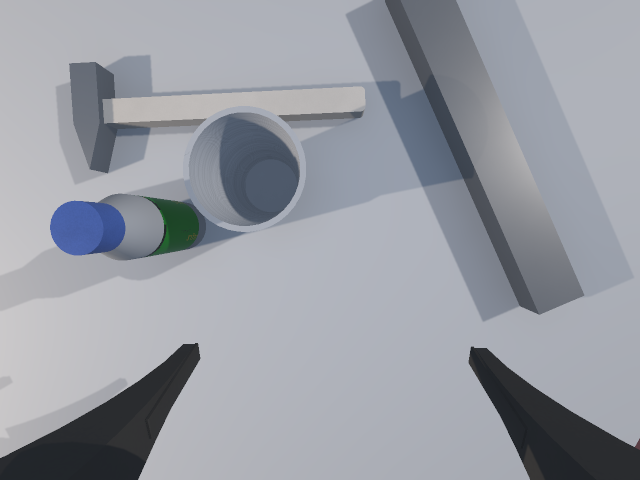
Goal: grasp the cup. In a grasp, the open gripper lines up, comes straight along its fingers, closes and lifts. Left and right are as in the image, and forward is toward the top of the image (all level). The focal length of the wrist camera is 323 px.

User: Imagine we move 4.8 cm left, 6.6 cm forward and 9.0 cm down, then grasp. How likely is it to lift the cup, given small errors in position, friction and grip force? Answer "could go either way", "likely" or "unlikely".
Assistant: likely
